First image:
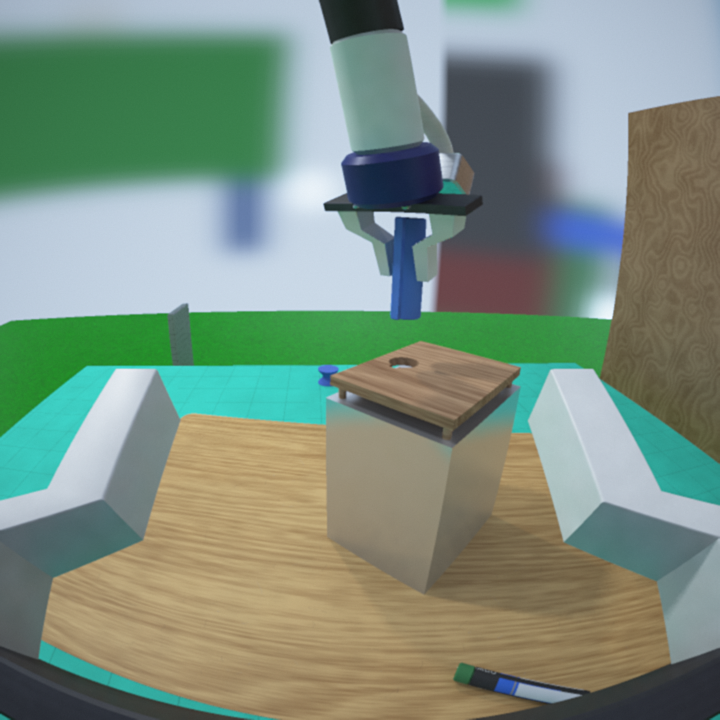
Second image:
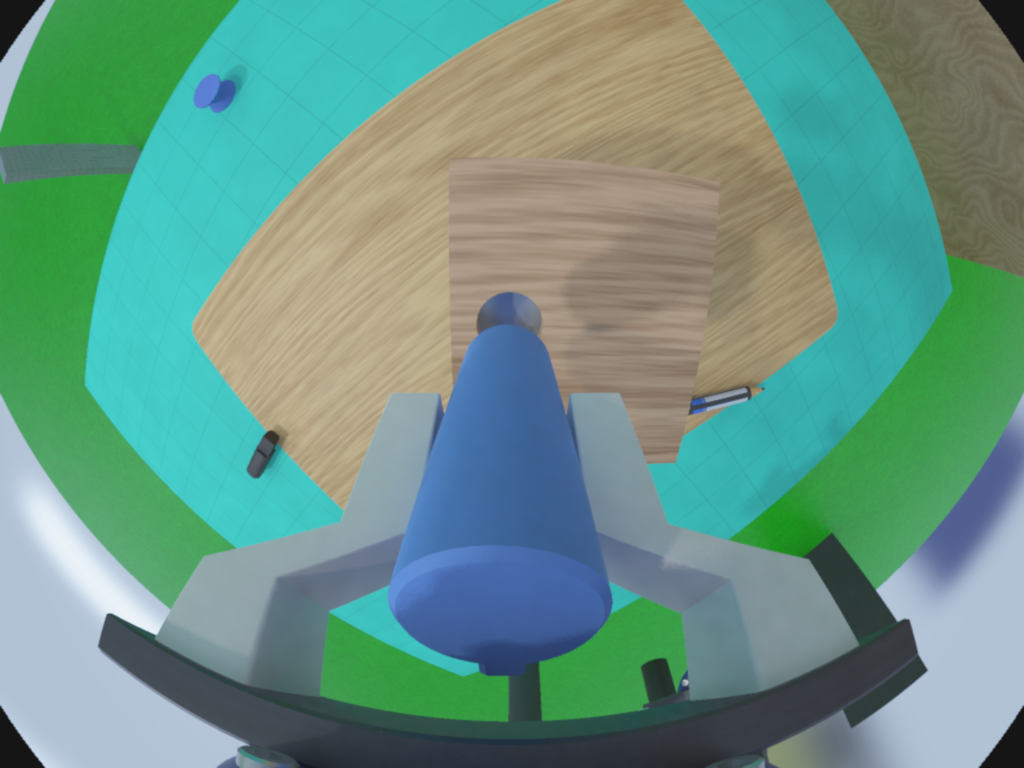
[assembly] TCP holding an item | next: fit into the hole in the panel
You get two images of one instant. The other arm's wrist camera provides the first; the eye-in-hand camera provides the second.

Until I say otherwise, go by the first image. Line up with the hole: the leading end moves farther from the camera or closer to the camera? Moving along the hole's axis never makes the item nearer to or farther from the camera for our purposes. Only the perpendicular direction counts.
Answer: Farther
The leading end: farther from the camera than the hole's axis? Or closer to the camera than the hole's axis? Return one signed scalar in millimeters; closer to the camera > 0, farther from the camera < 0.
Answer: 1
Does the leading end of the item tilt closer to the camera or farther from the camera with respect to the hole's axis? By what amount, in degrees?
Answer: 0.0°
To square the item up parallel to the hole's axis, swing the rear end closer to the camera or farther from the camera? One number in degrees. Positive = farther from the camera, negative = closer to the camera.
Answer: 0.0
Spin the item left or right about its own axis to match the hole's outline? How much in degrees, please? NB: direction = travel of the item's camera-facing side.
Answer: Left, 1.1°
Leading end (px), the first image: (405, 316)
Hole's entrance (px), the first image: (403, 362)
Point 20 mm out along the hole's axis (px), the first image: (405, 333)
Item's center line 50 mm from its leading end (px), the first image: (409, 240)
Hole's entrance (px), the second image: (509, 325)
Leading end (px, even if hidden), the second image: (507, 365)
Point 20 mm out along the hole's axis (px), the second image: (509, 343)
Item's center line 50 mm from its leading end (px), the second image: (502, 517)
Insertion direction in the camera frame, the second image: [0.00, -0.39, 0.92]
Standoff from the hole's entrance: 32 mm
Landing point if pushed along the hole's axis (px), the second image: (508, 330)
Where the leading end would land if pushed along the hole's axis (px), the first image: (402, 362)
